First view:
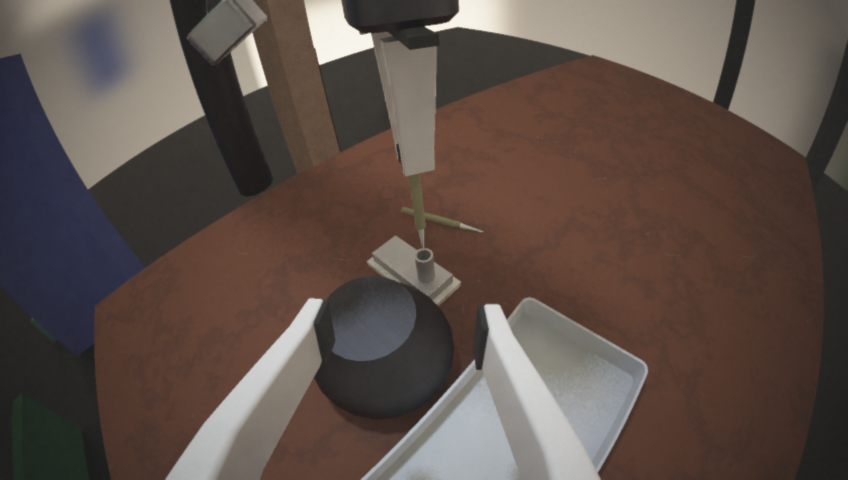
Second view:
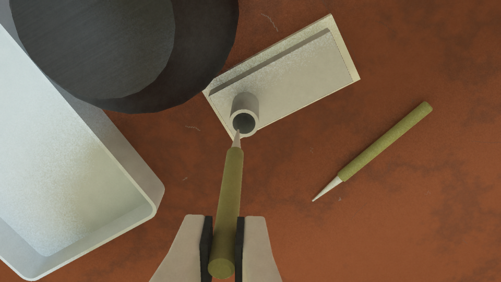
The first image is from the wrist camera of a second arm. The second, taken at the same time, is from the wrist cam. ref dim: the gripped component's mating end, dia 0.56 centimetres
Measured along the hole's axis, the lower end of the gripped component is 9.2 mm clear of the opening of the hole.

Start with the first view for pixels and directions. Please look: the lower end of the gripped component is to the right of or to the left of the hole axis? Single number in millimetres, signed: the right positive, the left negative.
1
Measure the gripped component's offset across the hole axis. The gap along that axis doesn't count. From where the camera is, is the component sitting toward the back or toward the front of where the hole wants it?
front
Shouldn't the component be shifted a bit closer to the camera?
No
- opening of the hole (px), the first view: [423, 255]
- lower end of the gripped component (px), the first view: [423, 250]
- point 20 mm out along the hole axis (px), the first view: [421, 239]
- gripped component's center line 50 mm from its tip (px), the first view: [417, 205]
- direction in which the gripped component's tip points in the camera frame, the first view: [0.09, 0.69, 0.71]
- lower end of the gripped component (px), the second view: [238, 130]
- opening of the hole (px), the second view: [243, 123]
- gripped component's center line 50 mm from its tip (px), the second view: [232, 178]
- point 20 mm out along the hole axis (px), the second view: [242, 138]
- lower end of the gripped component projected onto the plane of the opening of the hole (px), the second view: [238, 123]
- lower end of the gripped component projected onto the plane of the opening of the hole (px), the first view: [424, 257]
